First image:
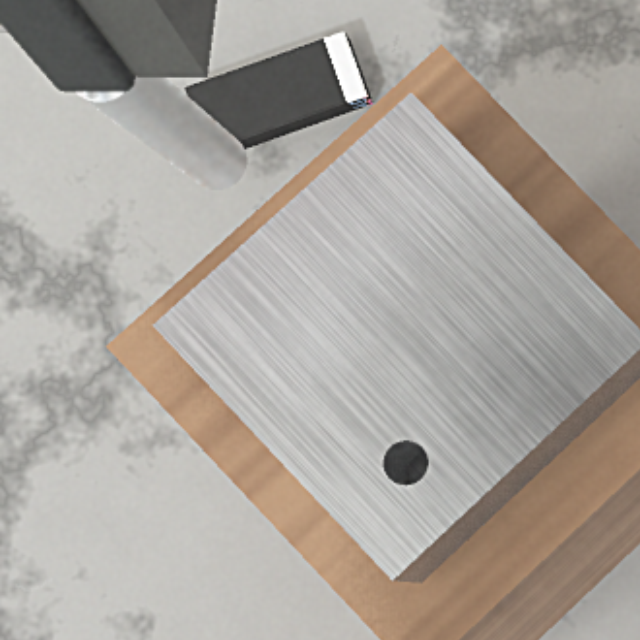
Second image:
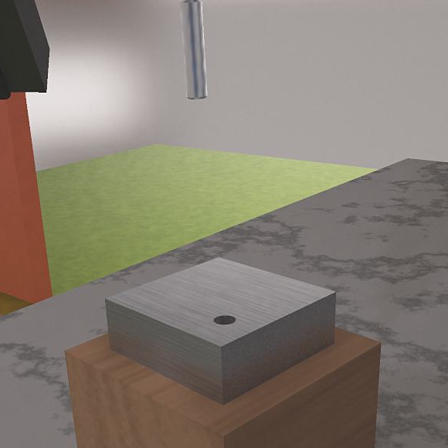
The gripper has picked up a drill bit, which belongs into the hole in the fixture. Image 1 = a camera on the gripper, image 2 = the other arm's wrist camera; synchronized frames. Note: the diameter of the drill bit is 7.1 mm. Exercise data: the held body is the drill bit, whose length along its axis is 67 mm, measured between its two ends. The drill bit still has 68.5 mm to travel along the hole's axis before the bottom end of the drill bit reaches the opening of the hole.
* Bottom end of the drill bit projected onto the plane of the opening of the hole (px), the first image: (371, 293)
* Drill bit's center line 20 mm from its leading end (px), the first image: (144, 102)
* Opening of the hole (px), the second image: (224, 319)
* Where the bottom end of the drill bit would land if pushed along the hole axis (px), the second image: (205, 288)
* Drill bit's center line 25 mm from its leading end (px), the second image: (191, 17)
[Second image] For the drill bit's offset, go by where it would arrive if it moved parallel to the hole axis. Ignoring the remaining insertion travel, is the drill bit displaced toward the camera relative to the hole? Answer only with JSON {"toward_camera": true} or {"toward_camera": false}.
{"toward_camera": false}
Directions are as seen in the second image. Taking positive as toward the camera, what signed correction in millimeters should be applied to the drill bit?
+28.9 mm
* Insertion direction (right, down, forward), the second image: [0.04, 0.92, 0.38]
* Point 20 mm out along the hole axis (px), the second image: (222, 263)
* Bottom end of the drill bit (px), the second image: (197, 98)
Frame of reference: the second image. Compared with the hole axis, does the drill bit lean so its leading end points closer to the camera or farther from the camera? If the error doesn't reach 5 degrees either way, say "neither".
neither
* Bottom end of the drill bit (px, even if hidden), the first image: (220, 163)
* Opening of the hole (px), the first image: (405, 462)
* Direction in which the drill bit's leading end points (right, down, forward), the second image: [0.06, 0.92, 0.38]
